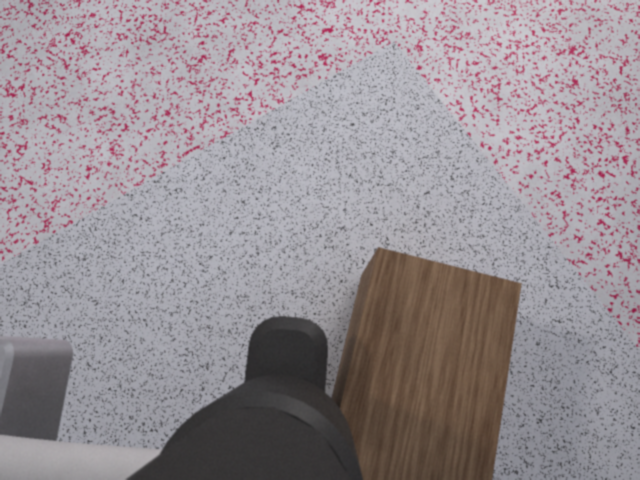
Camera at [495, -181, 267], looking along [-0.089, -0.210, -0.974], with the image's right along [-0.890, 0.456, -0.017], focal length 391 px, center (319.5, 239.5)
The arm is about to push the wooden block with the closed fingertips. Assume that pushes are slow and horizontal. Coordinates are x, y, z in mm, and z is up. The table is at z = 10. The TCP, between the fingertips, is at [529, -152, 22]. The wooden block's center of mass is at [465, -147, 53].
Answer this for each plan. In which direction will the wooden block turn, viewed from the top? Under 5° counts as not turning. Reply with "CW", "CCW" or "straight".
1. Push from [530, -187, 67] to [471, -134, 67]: CCW
